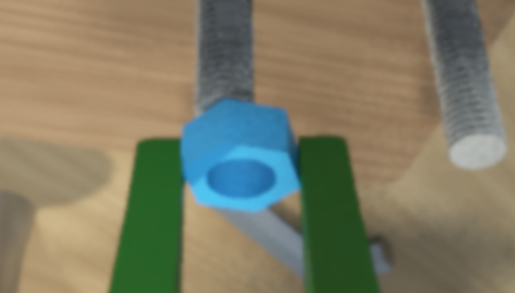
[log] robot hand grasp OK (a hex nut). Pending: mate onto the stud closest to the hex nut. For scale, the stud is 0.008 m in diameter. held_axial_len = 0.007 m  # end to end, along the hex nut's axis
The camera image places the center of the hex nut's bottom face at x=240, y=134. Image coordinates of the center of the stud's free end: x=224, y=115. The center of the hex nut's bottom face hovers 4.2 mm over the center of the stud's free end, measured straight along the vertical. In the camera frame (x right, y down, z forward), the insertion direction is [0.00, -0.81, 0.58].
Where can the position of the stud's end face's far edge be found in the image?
x=225, y=133
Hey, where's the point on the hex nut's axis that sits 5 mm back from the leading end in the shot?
x=241, y=166
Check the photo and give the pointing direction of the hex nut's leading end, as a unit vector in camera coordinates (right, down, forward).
[0.00, -0.81, 0.58]
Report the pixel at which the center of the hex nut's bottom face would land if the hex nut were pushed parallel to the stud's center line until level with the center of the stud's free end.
x=240, y=107
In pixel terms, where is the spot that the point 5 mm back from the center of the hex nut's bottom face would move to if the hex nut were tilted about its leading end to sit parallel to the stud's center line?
x=241, y=166
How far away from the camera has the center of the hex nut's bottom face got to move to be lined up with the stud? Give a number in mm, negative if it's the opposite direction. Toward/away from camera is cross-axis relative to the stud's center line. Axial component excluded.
1
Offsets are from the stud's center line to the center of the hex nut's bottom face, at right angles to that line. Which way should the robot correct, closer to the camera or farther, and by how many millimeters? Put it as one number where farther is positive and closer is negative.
+1 mm
